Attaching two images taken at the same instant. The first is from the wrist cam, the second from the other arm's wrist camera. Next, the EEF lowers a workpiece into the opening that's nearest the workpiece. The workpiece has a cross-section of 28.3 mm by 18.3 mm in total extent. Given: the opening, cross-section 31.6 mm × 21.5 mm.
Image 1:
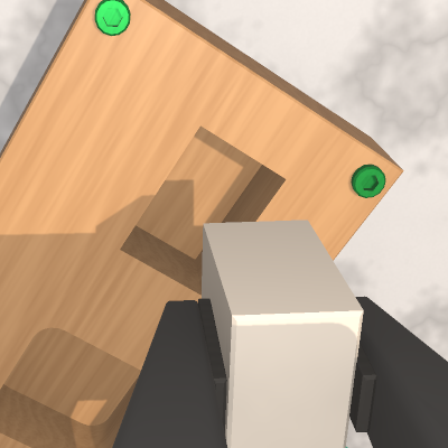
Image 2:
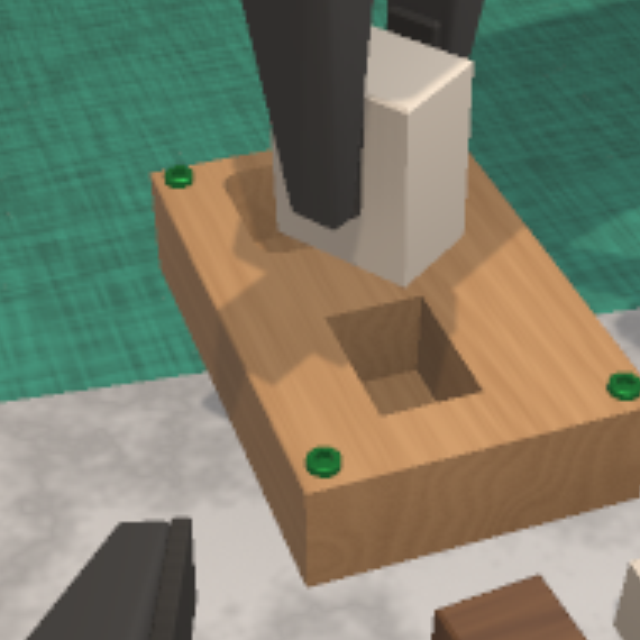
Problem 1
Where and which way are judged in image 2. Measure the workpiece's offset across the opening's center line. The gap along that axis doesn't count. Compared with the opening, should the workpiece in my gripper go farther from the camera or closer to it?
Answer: It should go farther from the camera.

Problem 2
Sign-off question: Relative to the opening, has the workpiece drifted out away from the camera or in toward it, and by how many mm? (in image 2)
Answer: In toward the camera, 3 mm

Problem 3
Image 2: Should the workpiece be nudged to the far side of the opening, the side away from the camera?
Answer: Yes

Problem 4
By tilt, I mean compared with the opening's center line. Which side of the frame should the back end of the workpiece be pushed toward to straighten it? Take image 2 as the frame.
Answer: Right

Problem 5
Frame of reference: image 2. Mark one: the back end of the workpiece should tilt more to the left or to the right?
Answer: right

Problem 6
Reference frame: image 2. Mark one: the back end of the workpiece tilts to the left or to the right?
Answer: left

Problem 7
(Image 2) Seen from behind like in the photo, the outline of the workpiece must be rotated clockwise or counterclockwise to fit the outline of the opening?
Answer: clockwise

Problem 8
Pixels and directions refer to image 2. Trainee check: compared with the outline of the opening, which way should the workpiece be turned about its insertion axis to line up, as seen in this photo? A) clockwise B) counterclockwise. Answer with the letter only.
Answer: A

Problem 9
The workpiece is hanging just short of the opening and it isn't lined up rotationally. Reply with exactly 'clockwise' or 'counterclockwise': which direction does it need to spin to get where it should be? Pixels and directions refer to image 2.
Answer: clockwise

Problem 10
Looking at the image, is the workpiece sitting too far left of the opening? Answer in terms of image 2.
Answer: Yes
